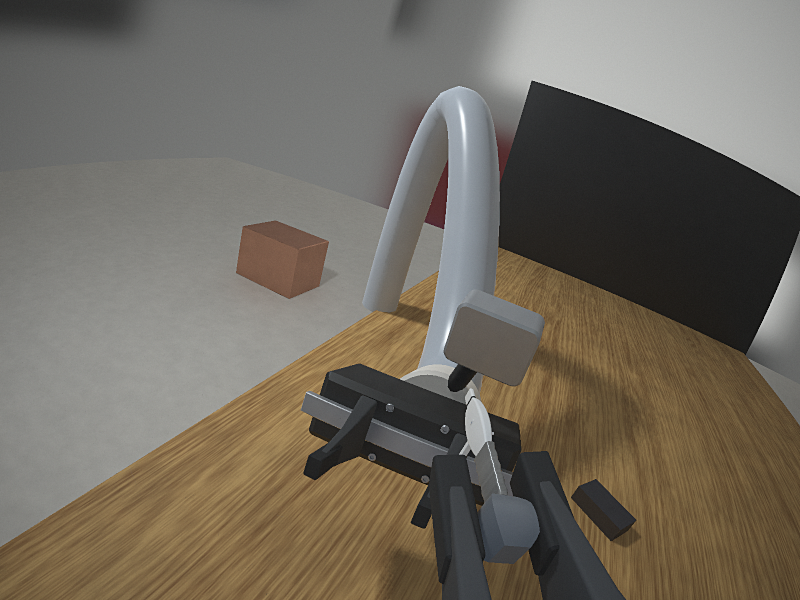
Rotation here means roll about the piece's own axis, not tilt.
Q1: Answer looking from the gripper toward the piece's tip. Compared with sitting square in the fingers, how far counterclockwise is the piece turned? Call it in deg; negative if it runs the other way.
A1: -17
